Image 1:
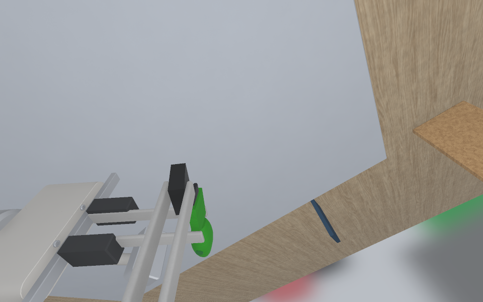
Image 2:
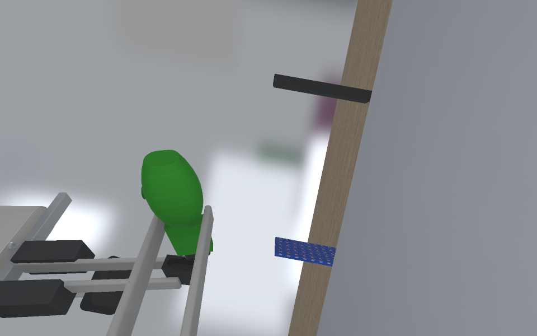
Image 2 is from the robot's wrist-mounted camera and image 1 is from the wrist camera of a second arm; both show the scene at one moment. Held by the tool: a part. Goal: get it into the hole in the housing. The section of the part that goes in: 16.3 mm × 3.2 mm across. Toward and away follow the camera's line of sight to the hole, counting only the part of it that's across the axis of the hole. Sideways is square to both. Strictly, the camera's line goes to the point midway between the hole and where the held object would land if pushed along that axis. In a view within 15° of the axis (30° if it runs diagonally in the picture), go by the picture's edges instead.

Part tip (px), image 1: [193, 190]
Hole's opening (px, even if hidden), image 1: [183, 200]
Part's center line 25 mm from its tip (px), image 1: [197, 212]
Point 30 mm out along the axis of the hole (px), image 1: [190, 224]
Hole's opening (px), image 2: [181, 263]
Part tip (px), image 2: [198, 255]
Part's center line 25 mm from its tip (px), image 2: [190, 235]
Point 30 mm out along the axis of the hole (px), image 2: [171, 238]
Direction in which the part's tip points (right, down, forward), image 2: [-0.04, 0.72, 0.69]
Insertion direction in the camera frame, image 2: [-0.08, 0.72, 0.69]
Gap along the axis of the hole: 1.2 mm
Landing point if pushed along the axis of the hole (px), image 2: [198, 256]
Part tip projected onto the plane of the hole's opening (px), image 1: [192, 189]
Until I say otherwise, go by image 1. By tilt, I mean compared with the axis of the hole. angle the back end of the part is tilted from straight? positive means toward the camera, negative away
+2°
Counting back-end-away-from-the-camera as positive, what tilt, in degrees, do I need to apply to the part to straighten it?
2 degrees
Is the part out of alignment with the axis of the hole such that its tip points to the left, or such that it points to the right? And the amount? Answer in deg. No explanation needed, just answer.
1° right
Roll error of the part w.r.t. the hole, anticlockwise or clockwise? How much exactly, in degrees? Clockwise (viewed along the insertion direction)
15° anticlockwise
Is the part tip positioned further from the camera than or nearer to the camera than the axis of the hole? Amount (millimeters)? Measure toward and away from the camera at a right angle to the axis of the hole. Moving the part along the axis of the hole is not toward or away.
8.0 mm further
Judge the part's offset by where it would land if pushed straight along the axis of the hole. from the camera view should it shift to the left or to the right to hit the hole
to the left
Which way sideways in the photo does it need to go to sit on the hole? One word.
left
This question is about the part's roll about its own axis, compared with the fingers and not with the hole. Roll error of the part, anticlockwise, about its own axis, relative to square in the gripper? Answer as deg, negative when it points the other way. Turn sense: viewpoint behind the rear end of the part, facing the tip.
6
